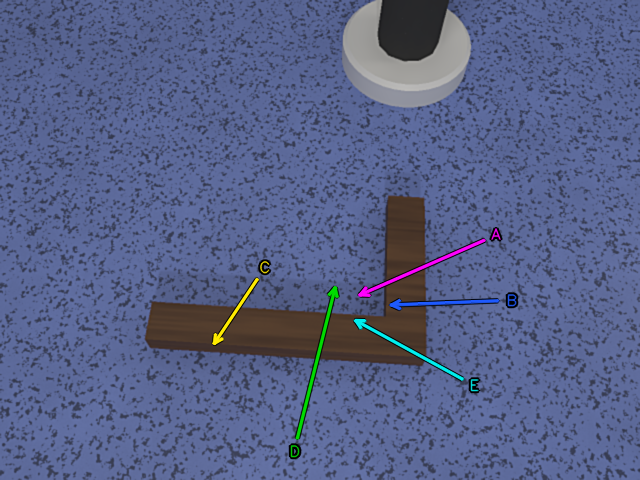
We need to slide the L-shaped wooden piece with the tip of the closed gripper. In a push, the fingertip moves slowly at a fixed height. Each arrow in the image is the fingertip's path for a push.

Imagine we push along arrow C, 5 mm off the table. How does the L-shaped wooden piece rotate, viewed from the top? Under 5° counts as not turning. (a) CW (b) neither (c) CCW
c
